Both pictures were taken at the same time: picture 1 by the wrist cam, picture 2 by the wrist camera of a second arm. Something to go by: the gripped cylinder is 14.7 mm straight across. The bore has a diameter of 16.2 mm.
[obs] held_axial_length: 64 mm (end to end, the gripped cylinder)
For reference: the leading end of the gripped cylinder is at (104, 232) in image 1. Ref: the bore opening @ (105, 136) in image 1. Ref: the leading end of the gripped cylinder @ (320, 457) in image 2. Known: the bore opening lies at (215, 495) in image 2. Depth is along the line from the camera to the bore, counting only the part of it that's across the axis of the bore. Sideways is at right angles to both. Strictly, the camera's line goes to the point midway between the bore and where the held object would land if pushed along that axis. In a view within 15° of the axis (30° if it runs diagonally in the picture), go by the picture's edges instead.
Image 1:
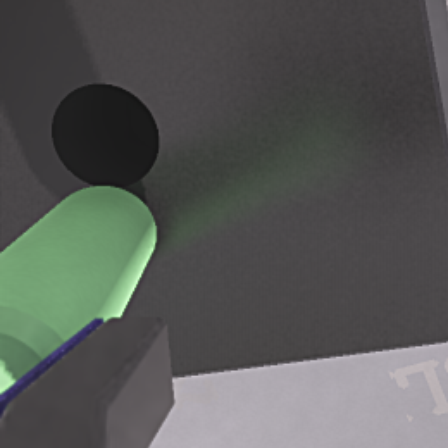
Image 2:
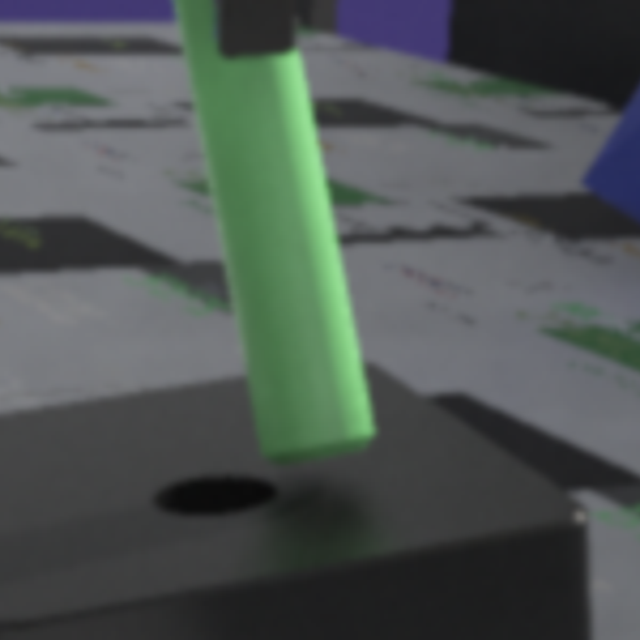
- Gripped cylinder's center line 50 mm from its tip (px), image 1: (19, 340)
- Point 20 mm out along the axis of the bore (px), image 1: (29, 167)
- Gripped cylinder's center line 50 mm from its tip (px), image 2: (246, 80)
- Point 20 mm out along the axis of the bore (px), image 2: (205, 345)
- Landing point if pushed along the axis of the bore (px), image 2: (322, 482)
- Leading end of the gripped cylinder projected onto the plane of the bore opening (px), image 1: (115, 225)
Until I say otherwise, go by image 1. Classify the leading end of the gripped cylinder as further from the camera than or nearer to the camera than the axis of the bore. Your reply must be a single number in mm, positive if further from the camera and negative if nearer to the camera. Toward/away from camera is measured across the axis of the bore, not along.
+6.3
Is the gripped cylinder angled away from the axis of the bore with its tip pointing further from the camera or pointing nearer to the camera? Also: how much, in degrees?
Further, 18°
